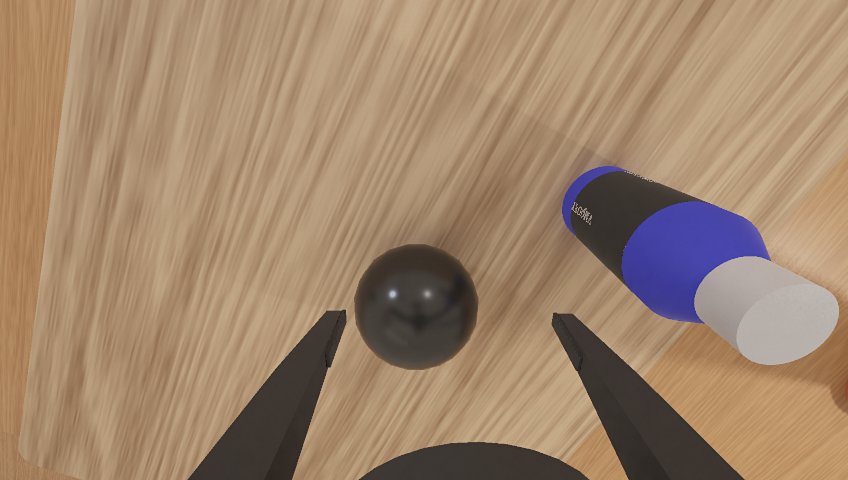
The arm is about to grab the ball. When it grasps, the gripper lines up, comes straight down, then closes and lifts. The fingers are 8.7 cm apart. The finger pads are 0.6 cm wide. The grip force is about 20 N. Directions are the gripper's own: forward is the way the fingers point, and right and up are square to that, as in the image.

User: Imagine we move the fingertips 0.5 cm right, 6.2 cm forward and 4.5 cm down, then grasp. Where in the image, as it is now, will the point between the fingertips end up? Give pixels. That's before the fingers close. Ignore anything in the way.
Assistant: [448, 322]

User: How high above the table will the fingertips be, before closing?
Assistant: 2.1 cm

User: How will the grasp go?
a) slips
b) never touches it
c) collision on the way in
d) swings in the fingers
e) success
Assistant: c
